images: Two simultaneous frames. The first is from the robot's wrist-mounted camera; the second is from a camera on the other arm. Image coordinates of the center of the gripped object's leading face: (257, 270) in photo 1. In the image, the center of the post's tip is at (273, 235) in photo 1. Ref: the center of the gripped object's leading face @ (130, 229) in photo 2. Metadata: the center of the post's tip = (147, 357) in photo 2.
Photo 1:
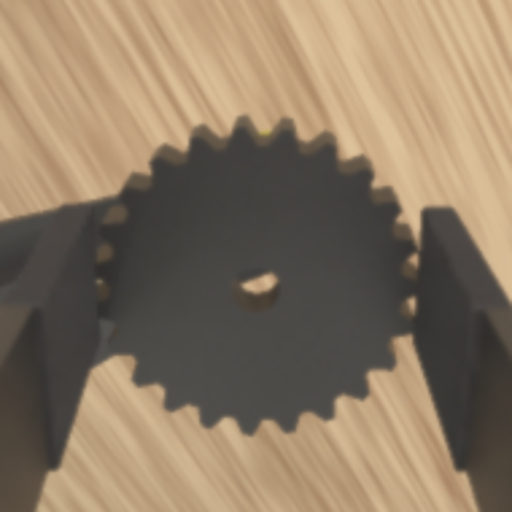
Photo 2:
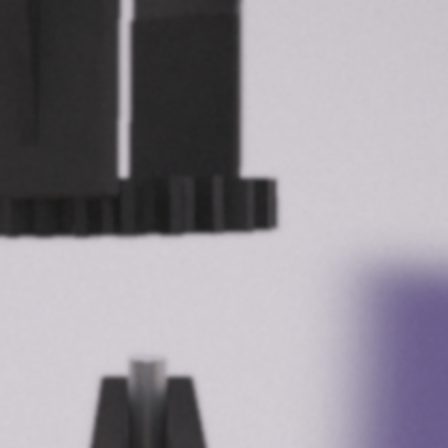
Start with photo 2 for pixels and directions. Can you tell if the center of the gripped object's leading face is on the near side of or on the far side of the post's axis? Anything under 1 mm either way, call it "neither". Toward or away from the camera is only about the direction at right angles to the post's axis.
near side
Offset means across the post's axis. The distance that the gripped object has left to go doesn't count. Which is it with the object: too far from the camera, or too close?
Too close to the camera, 2.0 mm.
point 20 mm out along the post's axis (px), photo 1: (275, 272)
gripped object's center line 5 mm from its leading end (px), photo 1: (256, 281)
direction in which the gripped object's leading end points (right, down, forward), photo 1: [0.03, -0.31, 0.95]
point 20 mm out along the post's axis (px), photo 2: (148, 254)
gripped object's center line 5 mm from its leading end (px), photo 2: (129, 202)
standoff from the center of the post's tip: 24.8 mm
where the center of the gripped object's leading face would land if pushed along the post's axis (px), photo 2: (130, 359)
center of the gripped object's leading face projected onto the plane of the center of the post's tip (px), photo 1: (257, 225)
